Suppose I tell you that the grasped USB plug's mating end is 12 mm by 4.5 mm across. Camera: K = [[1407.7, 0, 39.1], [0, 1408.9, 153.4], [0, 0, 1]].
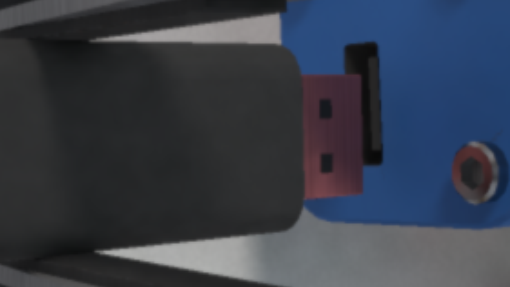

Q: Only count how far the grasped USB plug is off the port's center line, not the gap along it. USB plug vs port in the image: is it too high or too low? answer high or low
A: low
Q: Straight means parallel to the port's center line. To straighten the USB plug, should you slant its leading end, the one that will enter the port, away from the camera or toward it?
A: toward
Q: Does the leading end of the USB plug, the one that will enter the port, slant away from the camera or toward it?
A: away
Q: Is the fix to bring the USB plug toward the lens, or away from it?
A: Away from the lens, 2.3 mm.
